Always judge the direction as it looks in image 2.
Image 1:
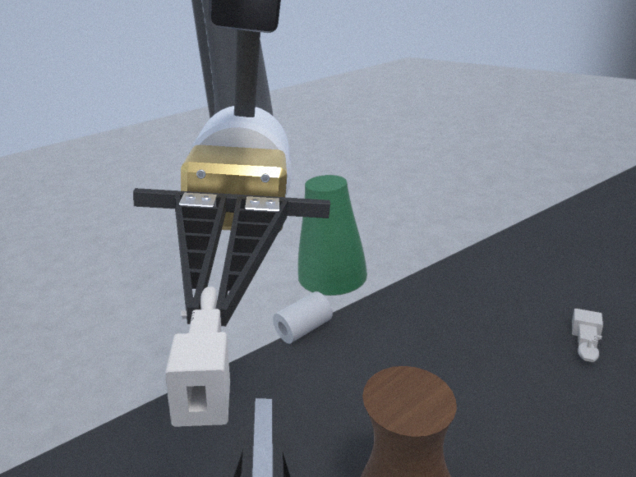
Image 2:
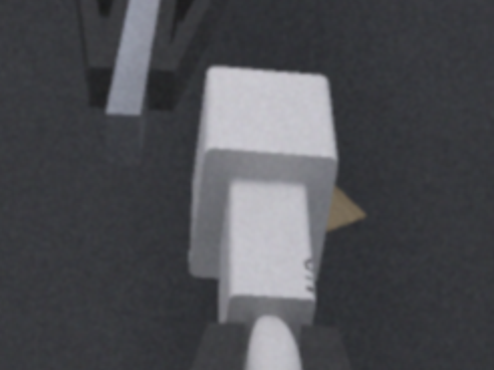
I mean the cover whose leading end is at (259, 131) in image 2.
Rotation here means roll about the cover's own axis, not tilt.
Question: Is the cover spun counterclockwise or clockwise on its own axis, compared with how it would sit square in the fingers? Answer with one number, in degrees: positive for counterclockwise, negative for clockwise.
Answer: -5
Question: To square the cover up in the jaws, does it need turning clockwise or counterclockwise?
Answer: Counterclockwise
